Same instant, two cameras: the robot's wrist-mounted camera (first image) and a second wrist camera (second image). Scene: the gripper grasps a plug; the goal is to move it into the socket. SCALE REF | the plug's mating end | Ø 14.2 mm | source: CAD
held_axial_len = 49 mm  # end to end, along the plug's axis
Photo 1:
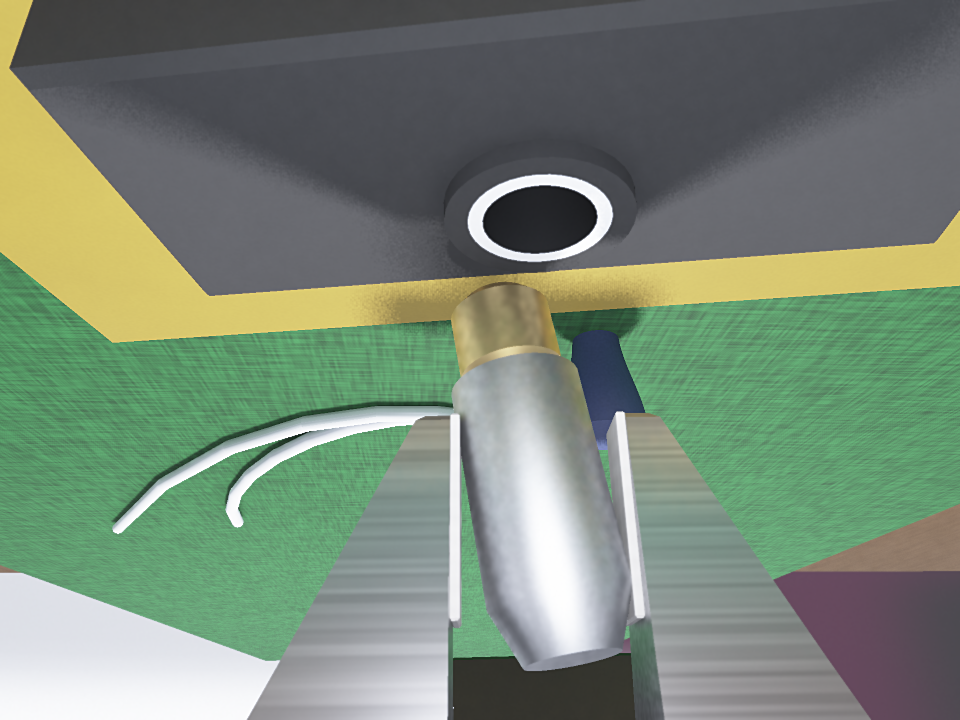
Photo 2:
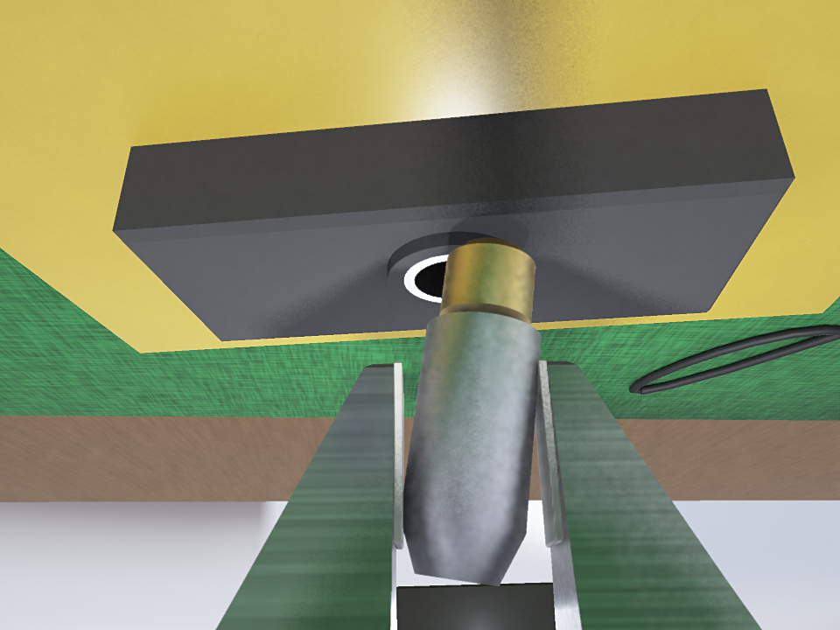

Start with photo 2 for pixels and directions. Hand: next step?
Swing the plug's rear end 9 degrees to the right and 4 degrees toward the viewer, pivoting on its tip. Shift the plug 6.7 mm to the left and 14.5 mm away from the viewer. Then slide it straight in.
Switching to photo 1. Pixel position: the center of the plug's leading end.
[497, 302]
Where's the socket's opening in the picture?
[539, 221]
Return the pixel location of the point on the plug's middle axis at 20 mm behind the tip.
[523, 426]
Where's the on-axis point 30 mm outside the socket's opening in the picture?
[552, 442]
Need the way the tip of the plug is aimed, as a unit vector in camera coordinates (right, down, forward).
[-0.16, -0.86, 0.49]
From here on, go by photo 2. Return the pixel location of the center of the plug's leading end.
[492, 252]
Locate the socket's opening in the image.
[454, 280]
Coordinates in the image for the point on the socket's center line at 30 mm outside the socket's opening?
[460, 441]
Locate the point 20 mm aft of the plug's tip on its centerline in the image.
[479, 371]
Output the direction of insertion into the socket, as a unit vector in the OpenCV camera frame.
[-0.01, -0.90, 0.43]
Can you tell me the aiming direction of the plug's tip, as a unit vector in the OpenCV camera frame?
[0.14, -0.92, 0.36]
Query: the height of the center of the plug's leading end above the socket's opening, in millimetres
3.2 mm
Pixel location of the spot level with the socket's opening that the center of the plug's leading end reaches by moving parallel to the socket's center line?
[491, 235]
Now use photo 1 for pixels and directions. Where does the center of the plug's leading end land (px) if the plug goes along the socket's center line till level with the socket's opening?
[496, 283]
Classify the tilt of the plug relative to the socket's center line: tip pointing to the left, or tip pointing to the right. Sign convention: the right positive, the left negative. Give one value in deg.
-9
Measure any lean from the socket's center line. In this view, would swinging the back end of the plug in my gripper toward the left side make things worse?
No
